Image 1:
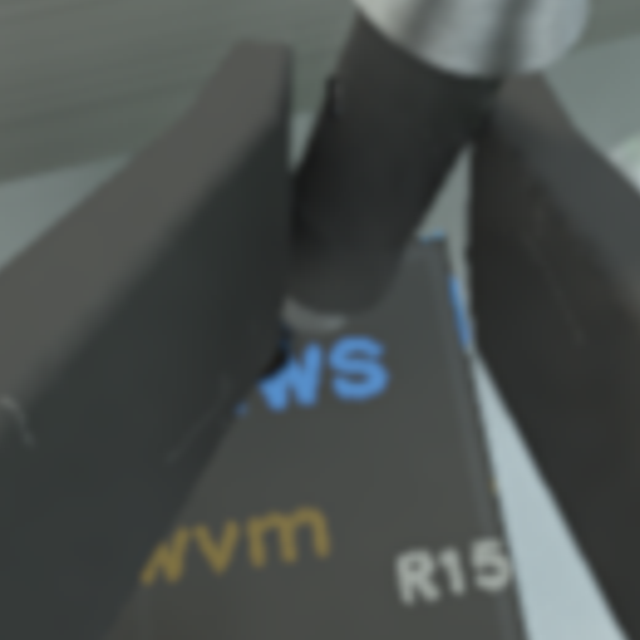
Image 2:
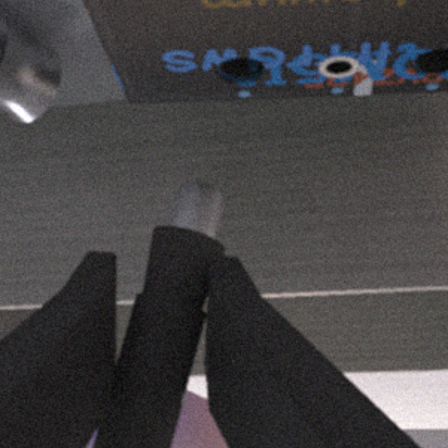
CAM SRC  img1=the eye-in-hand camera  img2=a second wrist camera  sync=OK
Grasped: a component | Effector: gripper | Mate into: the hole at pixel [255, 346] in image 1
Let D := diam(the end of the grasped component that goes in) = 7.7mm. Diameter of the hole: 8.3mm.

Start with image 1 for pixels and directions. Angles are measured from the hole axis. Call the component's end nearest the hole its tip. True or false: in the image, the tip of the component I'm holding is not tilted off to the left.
False
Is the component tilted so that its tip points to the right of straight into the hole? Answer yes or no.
no
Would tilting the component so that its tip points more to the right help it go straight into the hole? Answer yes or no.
yes
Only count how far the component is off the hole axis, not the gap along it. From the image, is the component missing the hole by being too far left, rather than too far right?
No
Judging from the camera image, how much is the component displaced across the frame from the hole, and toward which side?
6 mm toward the right
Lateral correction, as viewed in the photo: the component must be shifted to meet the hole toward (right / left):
Left
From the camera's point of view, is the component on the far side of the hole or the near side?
The near side
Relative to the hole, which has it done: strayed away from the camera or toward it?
toward
